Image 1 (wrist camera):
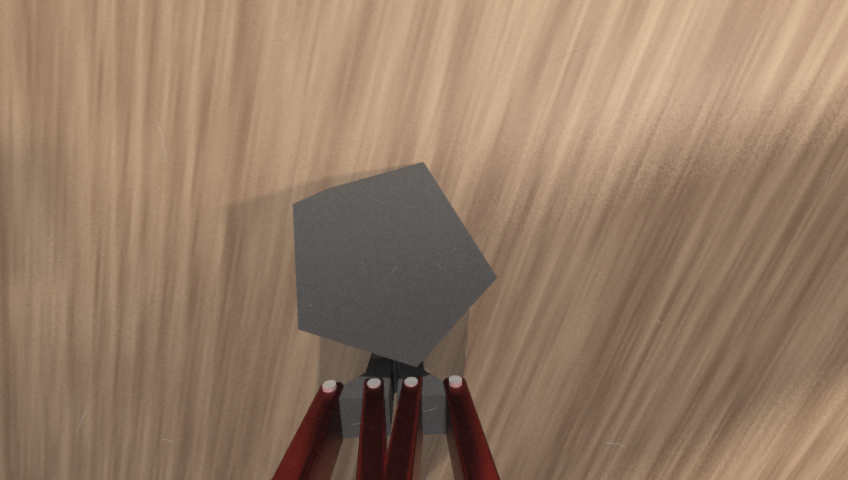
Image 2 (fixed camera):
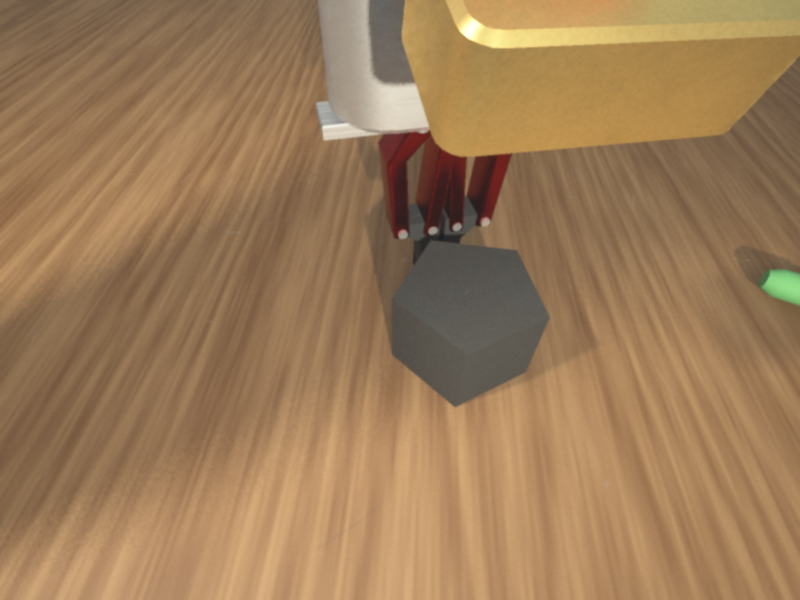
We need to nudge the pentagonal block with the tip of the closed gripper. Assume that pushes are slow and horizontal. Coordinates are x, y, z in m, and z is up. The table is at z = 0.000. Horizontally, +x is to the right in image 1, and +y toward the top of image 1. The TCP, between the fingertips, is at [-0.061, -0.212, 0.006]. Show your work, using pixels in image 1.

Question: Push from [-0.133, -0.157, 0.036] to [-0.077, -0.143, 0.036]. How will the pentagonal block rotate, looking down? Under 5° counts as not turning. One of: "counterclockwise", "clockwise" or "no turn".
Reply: Center of mass: [391, 253]
Path: [174, 250] to [342, 206]
Looking along the push, its line passes 0.023 m left of the center of mass.
Pushing on the left turns it clockwise.
Answer: clockwise
